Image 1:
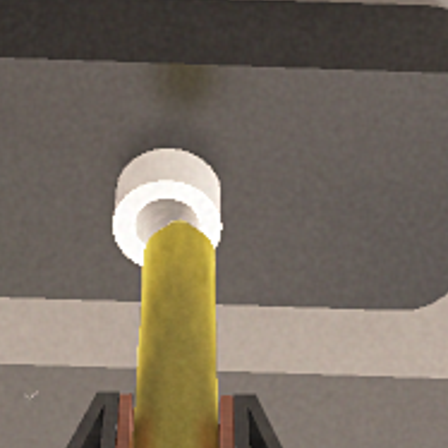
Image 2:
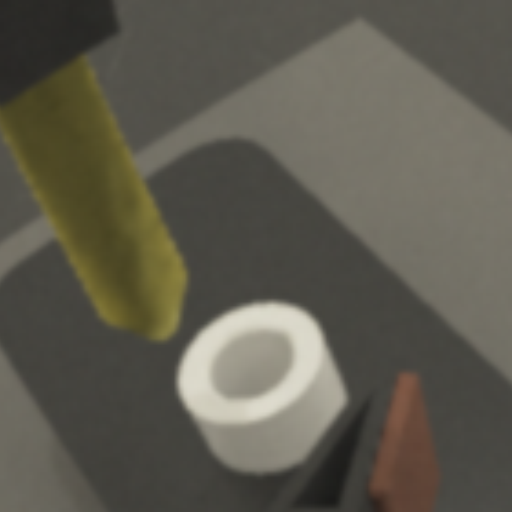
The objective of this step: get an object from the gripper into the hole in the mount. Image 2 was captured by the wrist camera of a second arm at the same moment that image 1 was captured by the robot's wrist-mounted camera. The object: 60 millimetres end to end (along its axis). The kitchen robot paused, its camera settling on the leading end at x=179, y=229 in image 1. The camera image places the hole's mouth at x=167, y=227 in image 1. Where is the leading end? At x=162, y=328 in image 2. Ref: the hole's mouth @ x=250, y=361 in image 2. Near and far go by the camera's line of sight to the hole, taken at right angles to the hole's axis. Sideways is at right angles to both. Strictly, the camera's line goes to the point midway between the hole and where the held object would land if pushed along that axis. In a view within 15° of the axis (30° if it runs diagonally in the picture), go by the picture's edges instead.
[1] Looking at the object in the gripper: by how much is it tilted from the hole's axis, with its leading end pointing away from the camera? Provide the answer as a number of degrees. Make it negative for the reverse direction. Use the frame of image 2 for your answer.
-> -0.3
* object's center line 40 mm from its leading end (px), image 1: x=176, y=405
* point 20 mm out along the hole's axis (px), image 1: x=164, y=301
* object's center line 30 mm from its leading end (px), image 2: x=64, y=138
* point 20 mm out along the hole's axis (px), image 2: x=195, y=249
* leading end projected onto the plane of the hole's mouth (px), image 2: x=193, y=386
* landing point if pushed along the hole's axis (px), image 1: x=180, y=191

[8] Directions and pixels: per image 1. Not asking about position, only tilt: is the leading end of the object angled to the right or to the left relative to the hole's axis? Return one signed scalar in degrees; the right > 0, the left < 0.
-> -0.3
